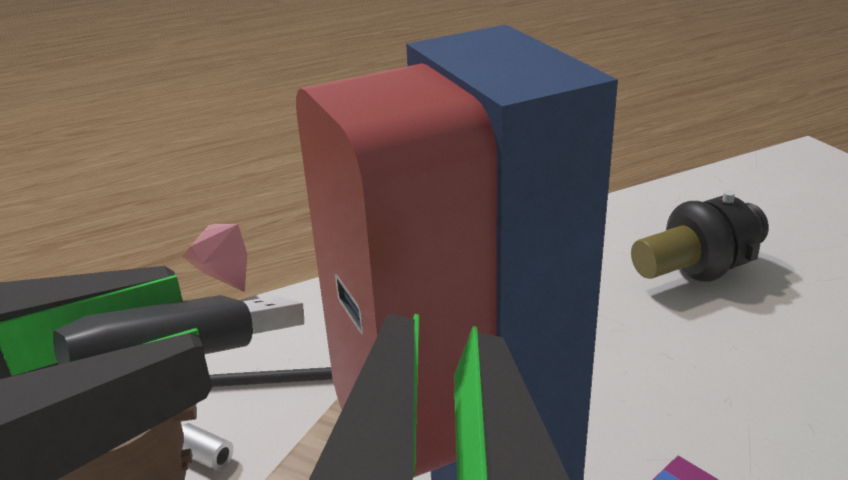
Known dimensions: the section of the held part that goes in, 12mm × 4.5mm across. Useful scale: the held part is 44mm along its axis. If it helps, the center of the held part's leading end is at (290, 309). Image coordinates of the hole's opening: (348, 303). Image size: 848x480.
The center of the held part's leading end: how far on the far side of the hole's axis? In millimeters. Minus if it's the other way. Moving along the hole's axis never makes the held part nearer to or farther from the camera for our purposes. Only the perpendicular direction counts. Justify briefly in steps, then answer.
Leading end at (290, 309), hole at (348, 303)
Gap along the axis ≈ 11.1 mm
Pushed straight in, it lands at (341, 294)
Its miss has a component of 4.3 px away from the camera
Scale that way ≈ 1.15 px/mm
Offset = 4.3 / 1.15 = 3.7 mm
=> 3.7
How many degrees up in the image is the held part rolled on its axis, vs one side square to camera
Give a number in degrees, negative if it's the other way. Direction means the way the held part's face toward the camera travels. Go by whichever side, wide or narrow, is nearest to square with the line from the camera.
-12
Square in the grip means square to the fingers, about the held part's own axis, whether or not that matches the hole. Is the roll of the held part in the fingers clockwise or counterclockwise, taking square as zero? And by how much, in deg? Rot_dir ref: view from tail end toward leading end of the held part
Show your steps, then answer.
Across its leading end, its midline runs from (289, 299) to (291, 320)
Square in the fingers, that would run from (291, 300) to (289, 319)
So it's rolled about 24° counterclockwise
=> counterclockwise, 24°
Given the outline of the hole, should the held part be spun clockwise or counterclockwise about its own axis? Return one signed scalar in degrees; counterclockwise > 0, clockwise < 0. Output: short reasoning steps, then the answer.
Across its leading end, its midline runs from (289, 299) to (291, 320)
Matched to the hole, that would run from (291, 300) to (289, 319)
So it's rolled about 22° counterclockwise
=> -22
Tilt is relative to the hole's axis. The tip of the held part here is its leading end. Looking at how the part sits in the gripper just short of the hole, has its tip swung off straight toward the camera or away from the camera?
Its tip has swung 17° away from the camera.
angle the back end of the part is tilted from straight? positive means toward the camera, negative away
+17°
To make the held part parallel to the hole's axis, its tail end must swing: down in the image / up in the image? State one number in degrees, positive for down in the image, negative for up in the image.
6
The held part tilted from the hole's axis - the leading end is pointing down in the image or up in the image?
down
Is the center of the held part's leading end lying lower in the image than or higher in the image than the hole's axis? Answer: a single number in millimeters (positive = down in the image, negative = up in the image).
-2.2
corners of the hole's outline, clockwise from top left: (336, 277), (359, 309), (361, 330), (339, 297)
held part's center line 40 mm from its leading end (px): (84, 346)
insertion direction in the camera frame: [0.90, -0.26, 0.34]
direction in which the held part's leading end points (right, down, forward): [0.80, -0.11, 0.59]
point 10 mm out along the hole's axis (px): (301, 317)
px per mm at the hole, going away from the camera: 1.2
